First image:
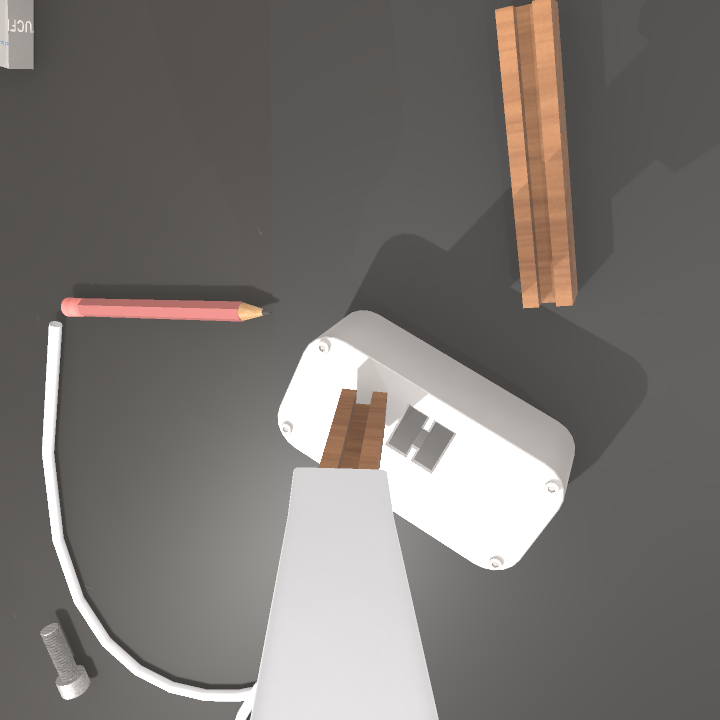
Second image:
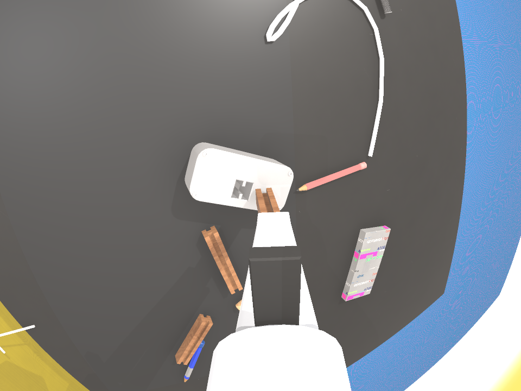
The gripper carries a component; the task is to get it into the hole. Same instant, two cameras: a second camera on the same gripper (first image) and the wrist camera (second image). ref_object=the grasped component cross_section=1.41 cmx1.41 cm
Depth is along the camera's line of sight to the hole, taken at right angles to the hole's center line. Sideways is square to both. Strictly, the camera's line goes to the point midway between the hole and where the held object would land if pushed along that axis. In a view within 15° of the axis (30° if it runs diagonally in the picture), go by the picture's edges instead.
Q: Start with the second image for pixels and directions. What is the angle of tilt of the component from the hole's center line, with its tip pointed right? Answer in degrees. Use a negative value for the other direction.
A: 17
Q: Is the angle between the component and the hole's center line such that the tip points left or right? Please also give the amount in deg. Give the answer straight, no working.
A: Right, 17 degrees
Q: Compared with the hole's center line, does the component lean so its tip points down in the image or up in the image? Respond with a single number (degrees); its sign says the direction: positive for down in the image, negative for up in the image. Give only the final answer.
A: -3
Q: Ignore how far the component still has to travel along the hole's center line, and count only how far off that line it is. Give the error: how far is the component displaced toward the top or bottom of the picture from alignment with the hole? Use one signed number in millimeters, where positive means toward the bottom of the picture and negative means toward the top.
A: +6.1 mm
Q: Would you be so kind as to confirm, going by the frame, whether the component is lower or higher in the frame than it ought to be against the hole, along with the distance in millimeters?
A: Lower, 6.1 mm
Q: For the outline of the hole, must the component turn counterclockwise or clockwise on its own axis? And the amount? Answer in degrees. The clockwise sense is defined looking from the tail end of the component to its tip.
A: Clockwise, 21 degrees
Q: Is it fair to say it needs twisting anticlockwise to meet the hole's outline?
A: No
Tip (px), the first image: [363, 411]
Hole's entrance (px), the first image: [419, 439]
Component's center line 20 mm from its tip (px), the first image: [357, 441]
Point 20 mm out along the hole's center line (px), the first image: [398, 470]
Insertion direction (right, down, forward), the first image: [0.38, -0.34, 0.86]
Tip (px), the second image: [263, 195]
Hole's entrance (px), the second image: [242, 190]
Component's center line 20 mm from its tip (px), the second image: [266, 205]
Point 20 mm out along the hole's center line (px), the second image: [250, 198]
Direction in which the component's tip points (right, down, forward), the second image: [-0.10, -0.40, 0.91]
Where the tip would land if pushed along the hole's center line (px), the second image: [262, 194]
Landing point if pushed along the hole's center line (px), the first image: [367, 406]
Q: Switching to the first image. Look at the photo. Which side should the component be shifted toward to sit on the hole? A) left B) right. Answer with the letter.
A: B
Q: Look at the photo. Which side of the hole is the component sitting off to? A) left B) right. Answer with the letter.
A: A
